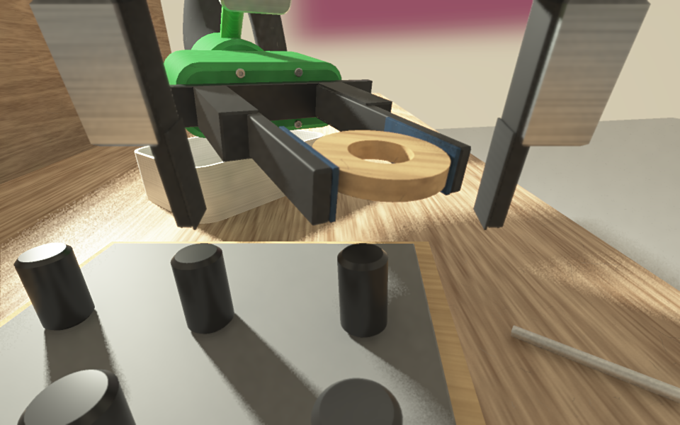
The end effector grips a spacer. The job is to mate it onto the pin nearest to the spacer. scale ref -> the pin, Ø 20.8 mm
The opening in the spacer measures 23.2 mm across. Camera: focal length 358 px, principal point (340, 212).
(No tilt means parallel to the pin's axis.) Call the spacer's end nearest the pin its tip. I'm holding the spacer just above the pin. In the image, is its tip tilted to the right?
No
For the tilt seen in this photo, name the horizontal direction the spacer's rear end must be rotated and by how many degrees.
Left, 7°
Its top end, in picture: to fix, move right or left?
left
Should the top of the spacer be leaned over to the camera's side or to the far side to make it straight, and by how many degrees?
To the far side, 6 degrees.
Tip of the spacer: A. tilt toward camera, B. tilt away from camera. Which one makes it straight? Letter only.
A
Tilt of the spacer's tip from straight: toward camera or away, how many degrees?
Away, 6°
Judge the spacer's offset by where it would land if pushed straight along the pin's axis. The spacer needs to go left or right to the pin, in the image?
Left
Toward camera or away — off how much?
2 mm toward the camera.
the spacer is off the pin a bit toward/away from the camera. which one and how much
toward, 2 mm
